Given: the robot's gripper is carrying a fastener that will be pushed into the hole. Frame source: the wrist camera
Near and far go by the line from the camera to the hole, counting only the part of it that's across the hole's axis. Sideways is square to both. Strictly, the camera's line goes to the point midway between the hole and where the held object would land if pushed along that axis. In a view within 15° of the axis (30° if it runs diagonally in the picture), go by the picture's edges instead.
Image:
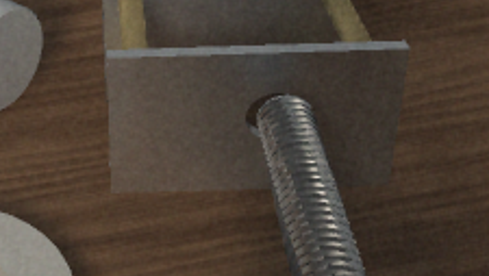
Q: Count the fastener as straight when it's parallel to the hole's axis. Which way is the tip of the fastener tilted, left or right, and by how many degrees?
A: Right, 2.2 degrees
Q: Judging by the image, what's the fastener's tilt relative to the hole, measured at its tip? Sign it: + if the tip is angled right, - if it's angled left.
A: 2.2°
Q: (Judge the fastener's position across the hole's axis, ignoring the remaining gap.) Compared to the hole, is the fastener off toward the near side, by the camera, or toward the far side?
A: Toward the near side, 5.4 mm.
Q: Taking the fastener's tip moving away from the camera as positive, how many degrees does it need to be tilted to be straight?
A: -1.5°
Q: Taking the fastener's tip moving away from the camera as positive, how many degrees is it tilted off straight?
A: 1.5°
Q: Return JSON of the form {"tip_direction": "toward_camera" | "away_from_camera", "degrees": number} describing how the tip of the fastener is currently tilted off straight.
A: {"tip_direction": "away_from_camera", "degrees": 1.5}
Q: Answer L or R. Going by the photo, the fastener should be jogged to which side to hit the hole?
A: L
